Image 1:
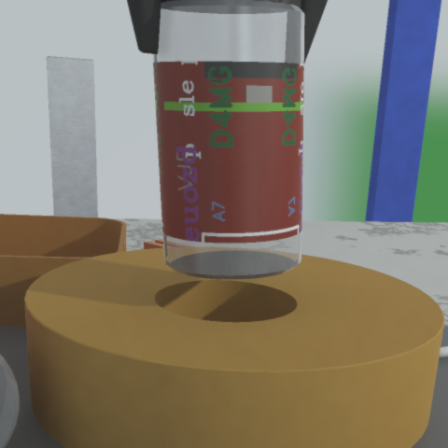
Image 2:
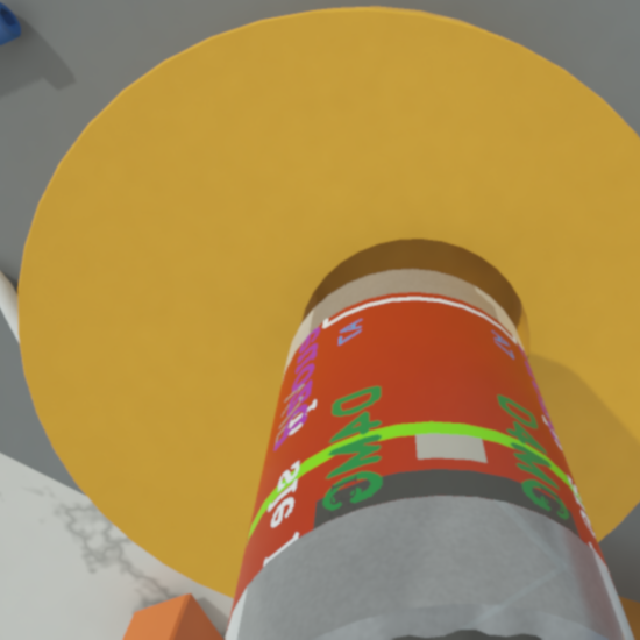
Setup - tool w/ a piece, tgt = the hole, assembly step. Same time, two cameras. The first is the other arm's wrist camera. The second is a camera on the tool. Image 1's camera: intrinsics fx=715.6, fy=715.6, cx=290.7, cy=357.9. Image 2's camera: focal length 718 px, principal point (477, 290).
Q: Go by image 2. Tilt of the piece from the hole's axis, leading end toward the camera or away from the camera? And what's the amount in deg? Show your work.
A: Leading end at (407, 374)
50 mm back along its center line: (419, 530)
If it were straight, that would be at (404, 520)
The difference has a component of 10.2 px away from the camera
At about 4.87 px/mm, that's 10.2 / 4.87 = 2.1 mm
Its tail end leans asin(2.1 / 50) = 2° that way, so its leading end points toward the camera
=> 2° toward

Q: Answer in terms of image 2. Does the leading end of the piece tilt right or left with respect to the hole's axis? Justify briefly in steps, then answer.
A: Leading end at (407, 374)
50 mm back along its center line: (419, 530)
If it were straight, that would be at (404, 520)
The difference has a component of 15.0 px right
At about 6.08 px/mm, that's 15.0 / 6.08 = 2.5 mm
Its tail end leans asin(2.5 / 50) = 3° that way, so its leading end points left
=> Left

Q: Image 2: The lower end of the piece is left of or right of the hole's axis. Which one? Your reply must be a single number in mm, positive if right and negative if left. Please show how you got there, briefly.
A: Leading end at (407, 374), hole at (416, 348)
Gap along the axis ≈ 14.7 mm
Pushed straight in, it lands at (408, 345)
Its miss has a component of 8.0 px left
Scale that way ≈ 4.05 px/mm
Offset = 8.0 / 4.05 = 2.0 mm
=> -2.0
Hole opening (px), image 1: (226, 299)
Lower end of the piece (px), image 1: (233, 263)
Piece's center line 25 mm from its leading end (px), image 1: (232, 199)
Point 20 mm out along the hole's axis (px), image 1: (228, 250)
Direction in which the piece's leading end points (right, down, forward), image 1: [-0.01, 0.93, 0.36]
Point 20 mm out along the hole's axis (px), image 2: (416, 388)
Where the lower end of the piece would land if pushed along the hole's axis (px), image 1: (231, 299)

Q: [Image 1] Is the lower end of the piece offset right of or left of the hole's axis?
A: Right

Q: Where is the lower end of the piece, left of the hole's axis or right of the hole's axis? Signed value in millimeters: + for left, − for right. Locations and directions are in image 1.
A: -2.1
